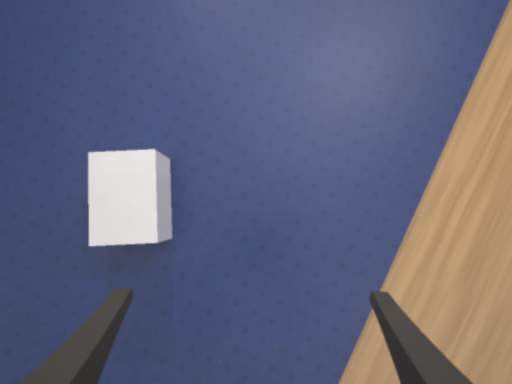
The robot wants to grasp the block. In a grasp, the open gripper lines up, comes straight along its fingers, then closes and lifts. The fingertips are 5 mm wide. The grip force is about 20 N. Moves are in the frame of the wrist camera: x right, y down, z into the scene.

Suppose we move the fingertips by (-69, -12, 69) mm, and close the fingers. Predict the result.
It's held firmly, and lifts cleanly.

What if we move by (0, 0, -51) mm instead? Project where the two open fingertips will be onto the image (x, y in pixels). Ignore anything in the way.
(30, 375) and (463, 379)

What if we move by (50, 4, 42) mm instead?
(263, 271) and (436, 274)
